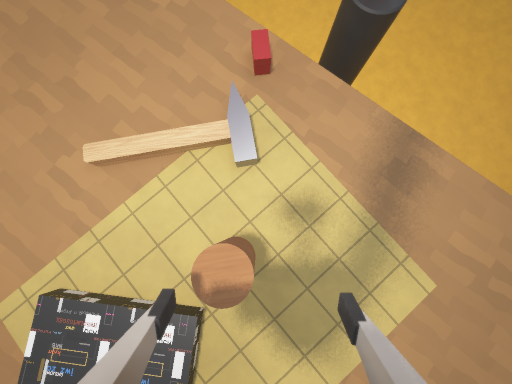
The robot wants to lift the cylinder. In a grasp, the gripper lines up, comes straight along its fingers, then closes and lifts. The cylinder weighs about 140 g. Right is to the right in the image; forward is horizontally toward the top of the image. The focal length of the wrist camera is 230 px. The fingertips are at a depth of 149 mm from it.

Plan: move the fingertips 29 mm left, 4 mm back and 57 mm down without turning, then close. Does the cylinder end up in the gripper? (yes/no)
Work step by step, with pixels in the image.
Open fingertips: (165, 282) and (283, 285)
Their height above the table: 97 mm
Way in: clear.
The fingers overlap it by 21 mm from their tips.
Width at the pads: 50 mm
Once gripped, the pads press on it about 15° from head-on.
Weight: about 140 g
Center of mass: (230, 263)
The pads can hold that.
Answer: yes

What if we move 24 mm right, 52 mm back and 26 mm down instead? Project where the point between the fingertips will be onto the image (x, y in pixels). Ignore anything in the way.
(290, 363)

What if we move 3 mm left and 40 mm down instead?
(253, 283)

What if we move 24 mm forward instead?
(256, 261)
